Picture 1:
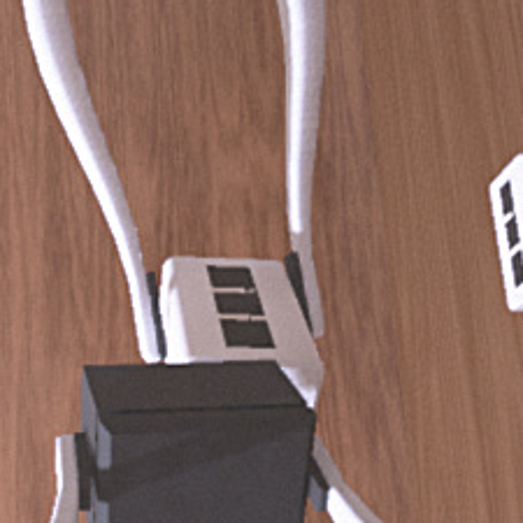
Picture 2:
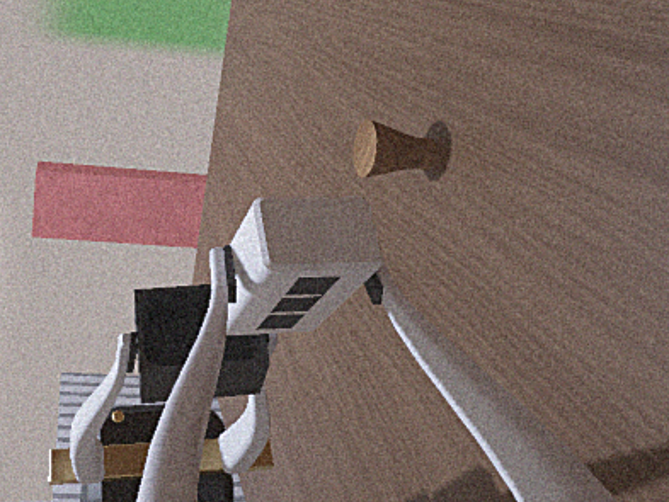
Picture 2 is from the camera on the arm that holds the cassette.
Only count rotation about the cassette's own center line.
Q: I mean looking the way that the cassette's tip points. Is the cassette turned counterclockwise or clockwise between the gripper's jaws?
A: Counterclockwise

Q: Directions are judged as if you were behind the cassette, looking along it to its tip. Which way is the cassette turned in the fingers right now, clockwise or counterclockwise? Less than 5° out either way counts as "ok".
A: Counterclockwise
